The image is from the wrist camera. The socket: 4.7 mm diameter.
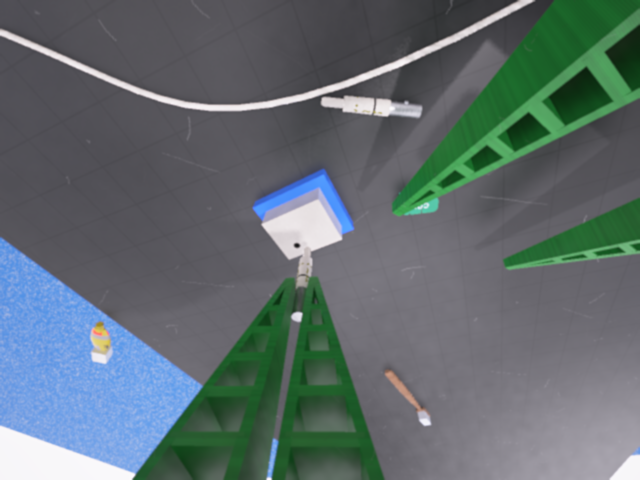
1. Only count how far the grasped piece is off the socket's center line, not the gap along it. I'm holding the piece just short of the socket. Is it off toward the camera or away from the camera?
It's off toward the camera.
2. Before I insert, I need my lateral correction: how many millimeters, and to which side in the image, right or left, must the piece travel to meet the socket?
7 mm, left
